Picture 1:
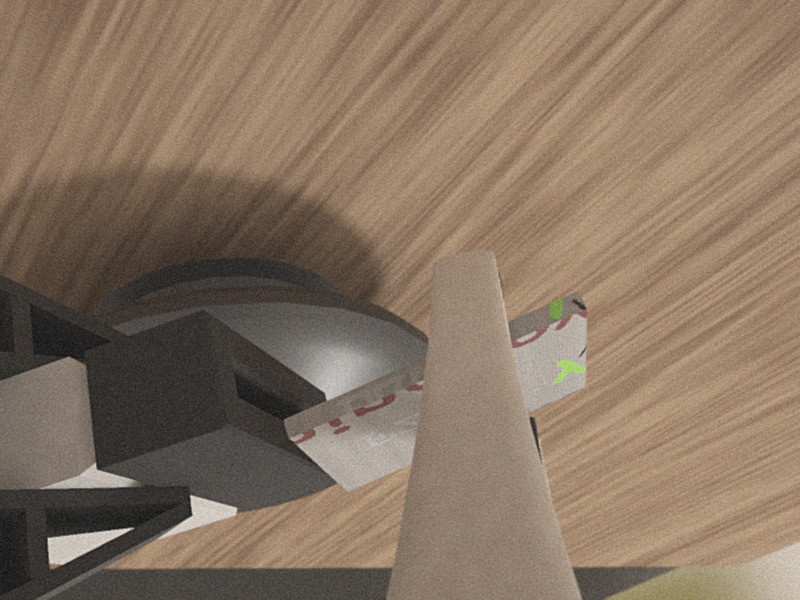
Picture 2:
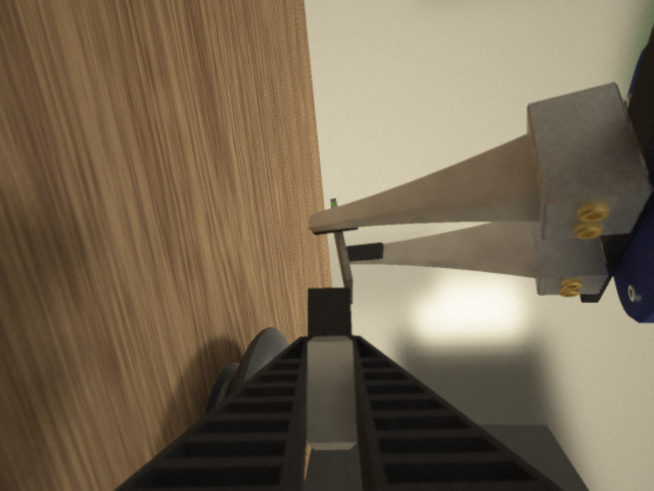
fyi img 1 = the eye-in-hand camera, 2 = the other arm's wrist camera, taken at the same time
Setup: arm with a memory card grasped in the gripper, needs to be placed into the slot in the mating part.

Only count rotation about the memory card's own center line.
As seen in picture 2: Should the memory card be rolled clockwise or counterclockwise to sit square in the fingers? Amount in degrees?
counterclockwise, 23°
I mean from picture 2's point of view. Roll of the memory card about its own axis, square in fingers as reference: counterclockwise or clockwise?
clockwise
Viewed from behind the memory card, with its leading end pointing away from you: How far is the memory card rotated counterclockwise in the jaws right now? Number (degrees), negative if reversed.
23
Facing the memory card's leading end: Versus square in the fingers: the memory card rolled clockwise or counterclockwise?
clockwise
